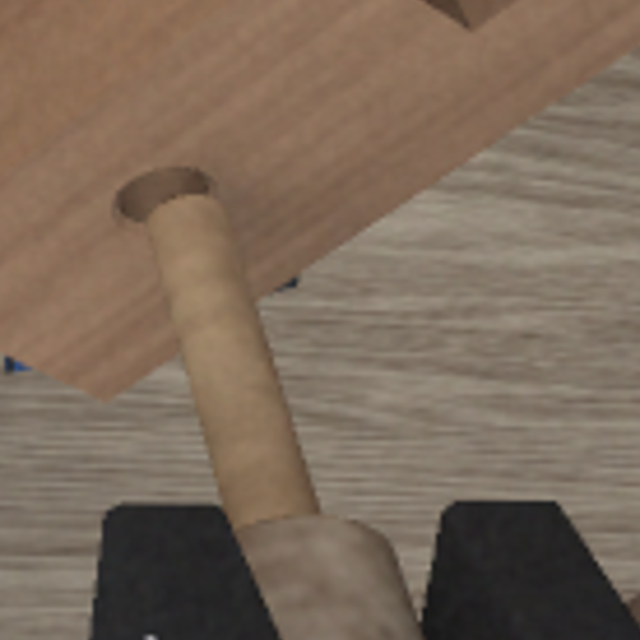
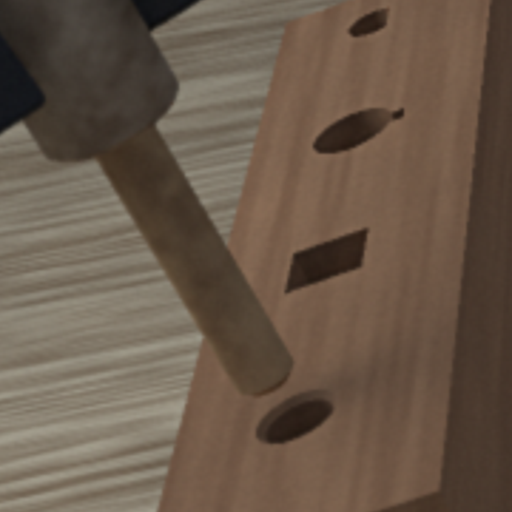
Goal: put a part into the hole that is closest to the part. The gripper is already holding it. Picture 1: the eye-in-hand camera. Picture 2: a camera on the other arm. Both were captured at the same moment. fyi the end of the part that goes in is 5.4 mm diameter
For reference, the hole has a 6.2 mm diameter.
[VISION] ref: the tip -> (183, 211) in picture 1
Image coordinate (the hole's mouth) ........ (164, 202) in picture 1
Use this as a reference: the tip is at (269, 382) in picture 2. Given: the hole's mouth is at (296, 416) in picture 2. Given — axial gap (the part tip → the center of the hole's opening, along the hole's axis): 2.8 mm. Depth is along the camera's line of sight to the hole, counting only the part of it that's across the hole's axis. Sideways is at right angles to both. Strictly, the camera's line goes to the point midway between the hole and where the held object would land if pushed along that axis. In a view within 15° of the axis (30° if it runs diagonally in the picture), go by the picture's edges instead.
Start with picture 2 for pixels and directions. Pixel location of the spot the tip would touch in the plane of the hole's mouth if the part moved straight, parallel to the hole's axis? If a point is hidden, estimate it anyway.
(283, 408)
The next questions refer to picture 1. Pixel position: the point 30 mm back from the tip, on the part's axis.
(304, 620)
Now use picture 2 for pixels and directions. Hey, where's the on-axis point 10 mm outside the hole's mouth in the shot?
(244, 321)
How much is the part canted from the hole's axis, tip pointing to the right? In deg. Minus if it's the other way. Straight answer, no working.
2
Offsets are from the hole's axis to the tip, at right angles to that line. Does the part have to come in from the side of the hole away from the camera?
Yes
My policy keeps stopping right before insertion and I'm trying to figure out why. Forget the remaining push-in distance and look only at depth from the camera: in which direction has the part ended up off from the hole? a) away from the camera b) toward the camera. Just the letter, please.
a
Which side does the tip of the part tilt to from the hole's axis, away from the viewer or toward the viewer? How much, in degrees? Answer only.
0°
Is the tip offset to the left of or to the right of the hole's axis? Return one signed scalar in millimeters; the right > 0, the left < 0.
-0.6
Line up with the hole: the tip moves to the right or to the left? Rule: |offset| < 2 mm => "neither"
neither
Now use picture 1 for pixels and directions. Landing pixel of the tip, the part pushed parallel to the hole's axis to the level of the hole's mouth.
(173, 179)
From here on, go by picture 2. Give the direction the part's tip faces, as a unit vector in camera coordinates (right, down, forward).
[0.36, 0.78, 0.51]
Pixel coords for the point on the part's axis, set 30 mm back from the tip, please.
(92, 86)
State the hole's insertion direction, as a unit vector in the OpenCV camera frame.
[0.33, 0.80, 0.50]
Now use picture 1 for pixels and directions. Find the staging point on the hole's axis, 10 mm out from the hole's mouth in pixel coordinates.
(203, 321)
